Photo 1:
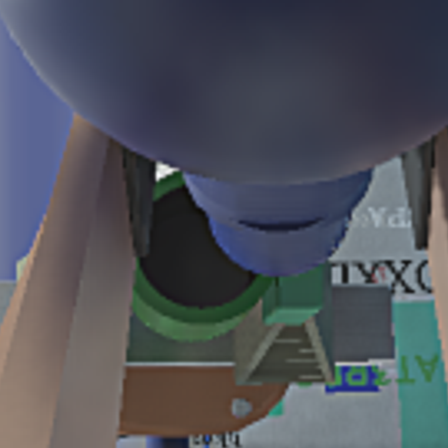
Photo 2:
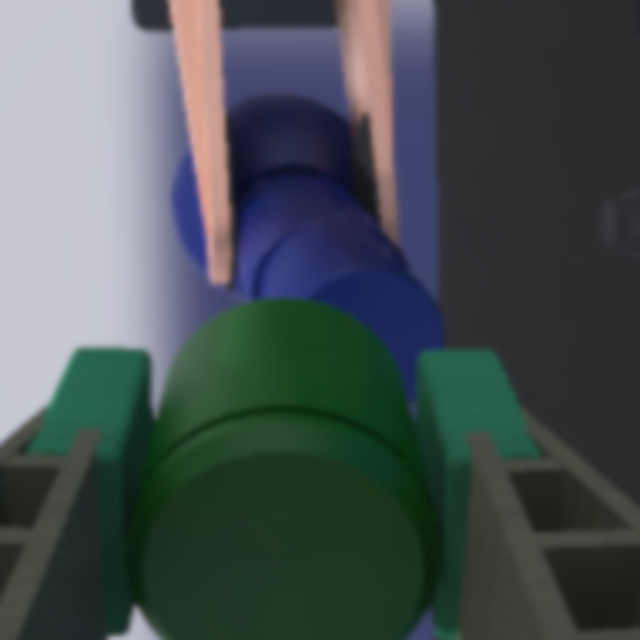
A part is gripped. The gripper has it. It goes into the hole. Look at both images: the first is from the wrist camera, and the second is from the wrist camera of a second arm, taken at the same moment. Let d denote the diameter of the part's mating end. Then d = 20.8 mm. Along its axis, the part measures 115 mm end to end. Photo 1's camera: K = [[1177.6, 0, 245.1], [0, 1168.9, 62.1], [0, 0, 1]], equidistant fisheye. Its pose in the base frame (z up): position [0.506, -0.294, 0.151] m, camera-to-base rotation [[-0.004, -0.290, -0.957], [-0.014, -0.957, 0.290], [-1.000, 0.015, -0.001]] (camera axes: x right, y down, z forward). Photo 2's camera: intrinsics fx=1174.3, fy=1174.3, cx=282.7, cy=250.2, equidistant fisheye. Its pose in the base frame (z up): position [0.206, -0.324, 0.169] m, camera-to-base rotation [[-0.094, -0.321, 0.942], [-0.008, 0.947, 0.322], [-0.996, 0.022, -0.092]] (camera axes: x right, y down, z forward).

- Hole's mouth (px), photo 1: (200, 245)
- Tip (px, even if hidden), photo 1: (280, 208)
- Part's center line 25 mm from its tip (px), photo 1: (278, 158)
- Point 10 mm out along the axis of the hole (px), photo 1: (204, 234)
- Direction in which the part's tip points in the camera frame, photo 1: [0.03, 0.37, 0.93]
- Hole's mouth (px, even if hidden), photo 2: (284, 414)
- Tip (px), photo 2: (366, 346)
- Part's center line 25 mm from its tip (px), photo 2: (333, 292)
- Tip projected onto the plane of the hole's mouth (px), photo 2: (379, 427)
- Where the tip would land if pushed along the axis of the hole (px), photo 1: (262, 237)
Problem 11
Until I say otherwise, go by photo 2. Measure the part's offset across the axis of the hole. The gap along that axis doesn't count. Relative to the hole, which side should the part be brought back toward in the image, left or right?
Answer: Left
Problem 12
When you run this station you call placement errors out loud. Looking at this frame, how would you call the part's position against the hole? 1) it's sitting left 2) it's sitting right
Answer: 2
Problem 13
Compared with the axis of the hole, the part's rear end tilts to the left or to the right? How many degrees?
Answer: 8° left
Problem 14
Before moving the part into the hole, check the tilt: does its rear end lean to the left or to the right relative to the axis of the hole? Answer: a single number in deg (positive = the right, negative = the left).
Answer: -8
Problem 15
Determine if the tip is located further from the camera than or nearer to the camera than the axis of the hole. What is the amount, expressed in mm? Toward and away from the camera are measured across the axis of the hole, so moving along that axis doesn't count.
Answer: 2.4 mm further
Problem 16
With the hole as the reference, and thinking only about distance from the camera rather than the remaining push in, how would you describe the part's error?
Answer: Further from the camera than the target
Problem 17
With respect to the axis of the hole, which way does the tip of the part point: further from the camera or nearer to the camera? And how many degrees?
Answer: 2° nearer
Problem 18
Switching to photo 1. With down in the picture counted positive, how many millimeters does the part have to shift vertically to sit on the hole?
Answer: 1.6 mm
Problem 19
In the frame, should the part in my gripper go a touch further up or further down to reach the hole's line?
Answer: down
